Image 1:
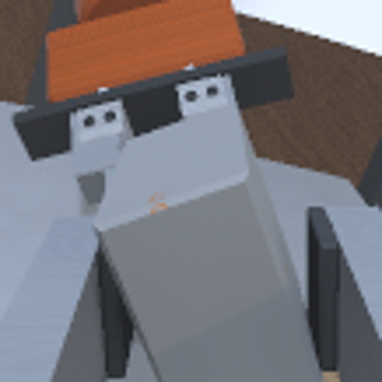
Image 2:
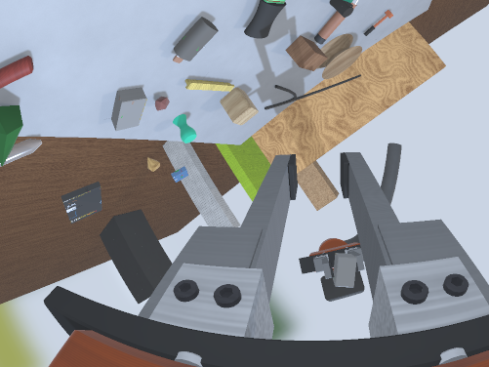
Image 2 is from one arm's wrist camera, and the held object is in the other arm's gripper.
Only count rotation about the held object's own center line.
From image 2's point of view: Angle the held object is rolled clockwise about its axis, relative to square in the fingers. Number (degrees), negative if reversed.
18

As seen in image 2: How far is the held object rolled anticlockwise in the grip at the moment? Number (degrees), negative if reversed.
-18

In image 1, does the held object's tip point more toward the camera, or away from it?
Away

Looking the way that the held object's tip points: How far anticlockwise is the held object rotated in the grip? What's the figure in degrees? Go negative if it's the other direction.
18

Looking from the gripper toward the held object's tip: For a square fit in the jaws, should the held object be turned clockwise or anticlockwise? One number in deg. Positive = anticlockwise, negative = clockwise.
-18
